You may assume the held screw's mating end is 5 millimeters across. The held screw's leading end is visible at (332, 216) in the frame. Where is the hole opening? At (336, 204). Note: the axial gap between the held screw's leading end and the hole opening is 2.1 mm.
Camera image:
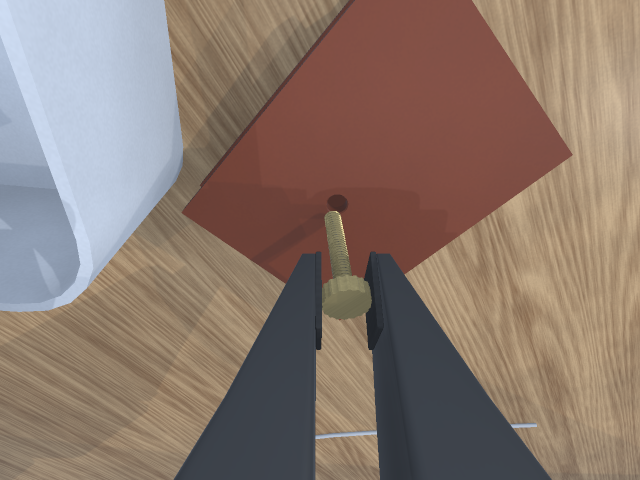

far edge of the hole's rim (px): (337, 213)
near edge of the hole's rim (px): (336, 195)

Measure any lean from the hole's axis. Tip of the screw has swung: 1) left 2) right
1

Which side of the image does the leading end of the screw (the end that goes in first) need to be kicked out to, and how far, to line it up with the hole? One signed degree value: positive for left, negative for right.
-4°

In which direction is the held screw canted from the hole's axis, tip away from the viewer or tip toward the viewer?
toward

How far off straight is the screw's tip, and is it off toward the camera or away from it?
11°, toward the camera
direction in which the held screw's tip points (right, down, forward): [-0.08, -0.71, 0.70]
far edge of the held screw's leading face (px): (333, 222)
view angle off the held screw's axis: 41 degrees

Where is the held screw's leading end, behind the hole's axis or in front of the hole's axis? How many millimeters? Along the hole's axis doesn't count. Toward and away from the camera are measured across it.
behind, 3 mm
